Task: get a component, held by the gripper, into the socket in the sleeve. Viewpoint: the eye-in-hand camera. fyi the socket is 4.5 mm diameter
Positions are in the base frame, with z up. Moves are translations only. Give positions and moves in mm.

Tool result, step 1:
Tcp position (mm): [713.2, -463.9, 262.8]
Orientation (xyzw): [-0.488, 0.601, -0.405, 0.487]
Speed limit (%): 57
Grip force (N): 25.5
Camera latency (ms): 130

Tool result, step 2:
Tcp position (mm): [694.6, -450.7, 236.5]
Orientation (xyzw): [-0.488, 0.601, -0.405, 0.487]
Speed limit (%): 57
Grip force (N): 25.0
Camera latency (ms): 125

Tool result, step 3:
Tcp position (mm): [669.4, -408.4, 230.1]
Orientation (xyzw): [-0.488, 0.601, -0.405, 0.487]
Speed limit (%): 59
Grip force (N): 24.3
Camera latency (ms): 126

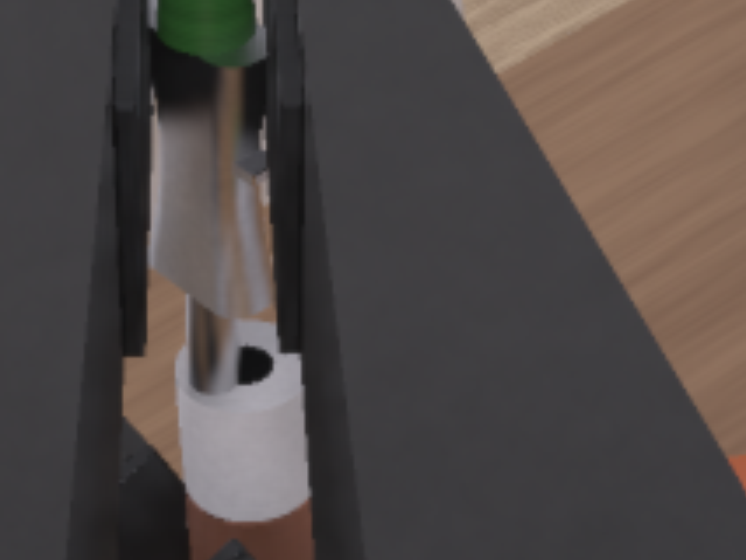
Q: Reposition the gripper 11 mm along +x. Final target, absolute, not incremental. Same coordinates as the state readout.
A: [680.4, -408.4, 230.1]
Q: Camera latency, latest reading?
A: 126 ms
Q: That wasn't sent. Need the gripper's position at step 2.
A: [694.6, -450.7, 236.5]
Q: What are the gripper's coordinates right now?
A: [669.4, -408.4, 230.1]
